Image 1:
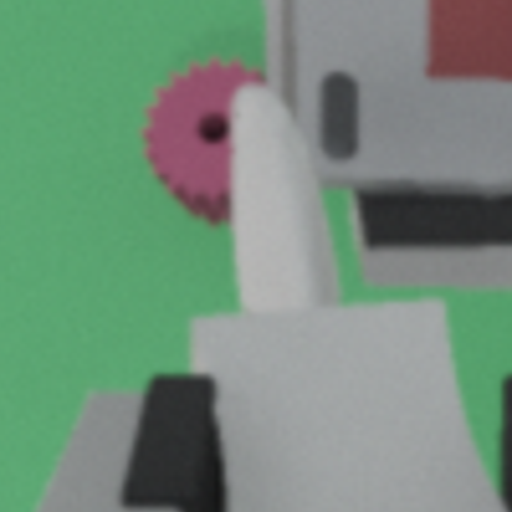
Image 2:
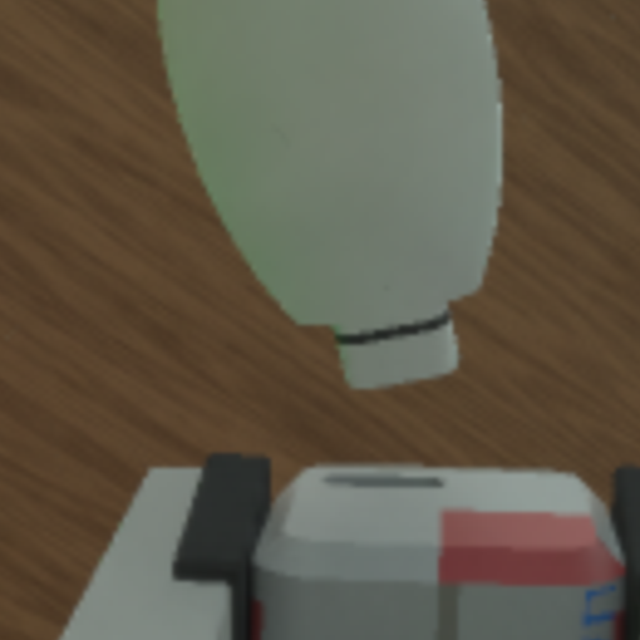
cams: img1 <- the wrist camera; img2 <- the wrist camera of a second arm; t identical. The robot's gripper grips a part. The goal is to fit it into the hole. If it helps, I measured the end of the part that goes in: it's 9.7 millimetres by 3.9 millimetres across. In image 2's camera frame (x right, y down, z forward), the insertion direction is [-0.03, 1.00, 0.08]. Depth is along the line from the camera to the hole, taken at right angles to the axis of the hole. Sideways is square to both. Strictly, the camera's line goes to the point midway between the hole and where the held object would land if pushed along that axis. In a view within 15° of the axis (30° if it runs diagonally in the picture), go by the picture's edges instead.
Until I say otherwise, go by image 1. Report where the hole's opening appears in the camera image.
[339, 116]
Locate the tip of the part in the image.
[252, 123]
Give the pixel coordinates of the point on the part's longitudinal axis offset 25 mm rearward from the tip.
[282, 257]
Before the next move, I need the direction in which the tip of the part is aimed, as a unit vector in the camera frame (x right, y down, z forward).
[-0.17, -0.48, 0.86]
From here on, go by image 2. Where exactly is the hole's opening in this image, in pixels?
[384, 481]
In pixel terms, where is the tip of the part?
[403, 373]
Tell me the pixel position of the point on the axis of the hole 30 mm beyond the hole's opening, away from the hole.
[394, 107]
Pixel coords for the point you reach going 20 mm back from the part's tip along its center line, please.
[352, 152]
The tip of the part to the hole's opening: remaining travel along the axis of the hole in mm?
7.5 mm
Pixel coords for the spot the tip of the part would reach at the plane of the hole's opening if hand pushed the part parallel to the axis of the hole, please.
[400, 461]
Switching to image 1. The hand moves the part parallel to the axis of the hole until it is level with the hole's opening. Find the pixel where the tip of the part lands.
[265, 103]
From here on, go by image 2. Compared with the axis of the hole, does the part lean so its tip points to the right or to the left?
Right
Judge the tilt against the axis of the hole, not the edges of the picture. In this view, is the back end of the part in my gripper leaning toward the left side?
Yes
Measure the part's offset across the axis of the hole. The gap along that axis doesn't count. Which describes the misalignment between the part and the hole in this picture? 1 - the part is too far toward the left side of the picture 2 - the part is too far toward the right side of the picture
2
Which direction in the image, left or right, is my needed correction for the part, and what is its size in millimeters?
Left, 1.3 mm
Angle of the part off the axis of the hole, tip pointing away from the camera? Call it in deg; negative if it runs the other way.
16
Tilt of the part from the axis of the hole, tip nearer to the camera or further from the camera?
Further
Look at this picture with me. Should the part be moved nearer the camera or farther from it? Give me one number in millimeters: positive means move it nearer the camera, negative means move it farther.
+7.9 mm
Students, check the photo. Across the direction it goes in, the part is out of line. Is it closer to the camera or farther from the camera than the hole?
Farther
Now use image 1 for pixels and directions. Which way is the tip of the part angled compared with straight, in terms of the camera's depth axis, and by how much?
Toward the camera, 4°
